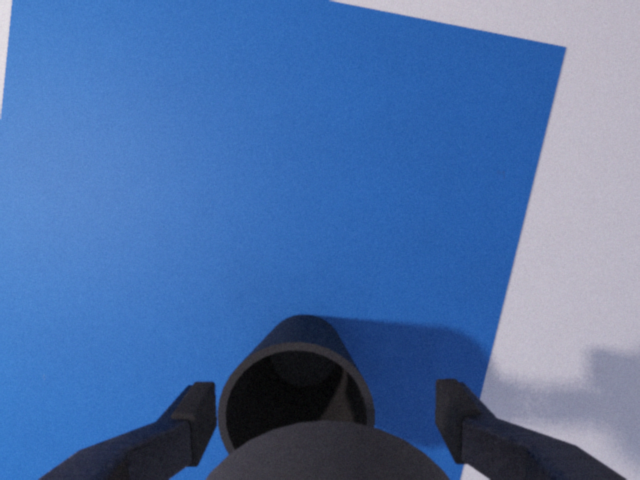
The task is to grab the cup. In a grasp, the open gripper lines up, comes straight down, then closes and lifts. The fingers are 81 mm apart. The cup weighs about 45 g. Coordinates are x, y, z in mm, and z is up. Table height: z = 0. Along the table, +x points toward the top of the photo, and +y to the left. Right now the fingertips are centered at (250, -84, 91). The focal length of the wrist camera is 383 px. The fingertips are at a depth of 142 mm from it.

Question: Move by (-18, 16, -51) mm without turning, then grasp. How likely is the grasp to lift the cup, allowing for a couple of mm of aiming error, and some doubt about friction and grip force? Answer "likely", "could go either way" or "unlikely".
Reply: likely
